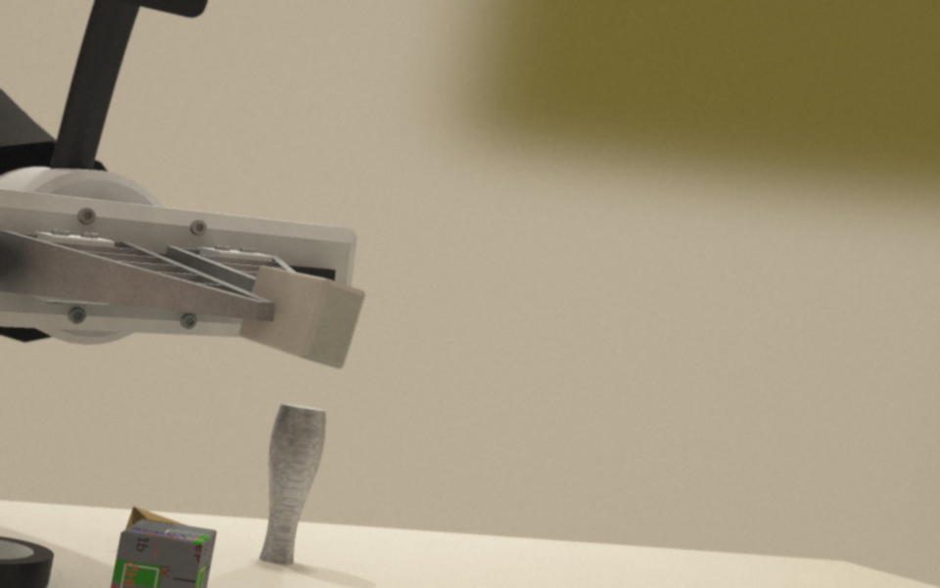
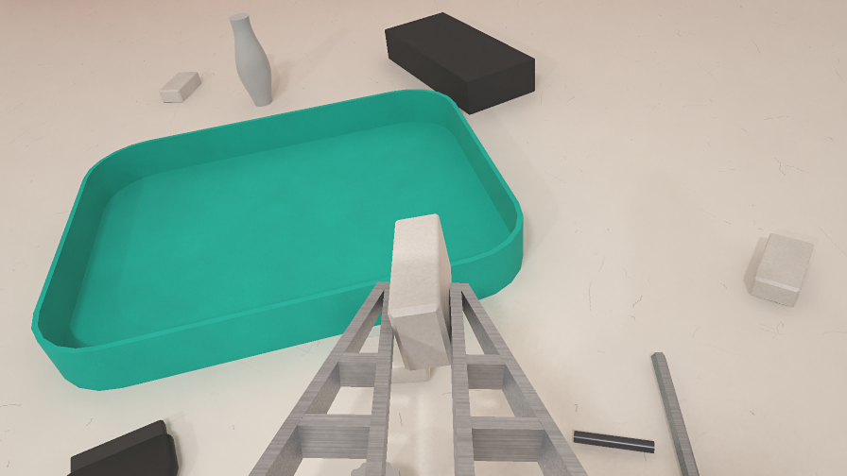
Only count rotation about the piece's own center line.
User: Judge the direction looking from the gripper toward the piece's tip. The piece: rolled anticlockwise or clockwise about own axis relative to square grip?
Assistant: Anticlockwise

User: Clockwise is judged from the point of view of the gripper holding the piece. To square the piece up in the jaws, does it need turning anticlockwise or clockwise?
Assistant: Clockwise

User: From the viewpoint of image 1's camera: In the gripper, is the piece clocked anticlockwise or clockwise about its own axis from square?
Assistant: Clockwise

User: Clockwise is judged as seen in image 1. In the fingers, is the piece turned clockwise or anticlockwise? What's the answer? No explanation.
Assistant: Clockwise
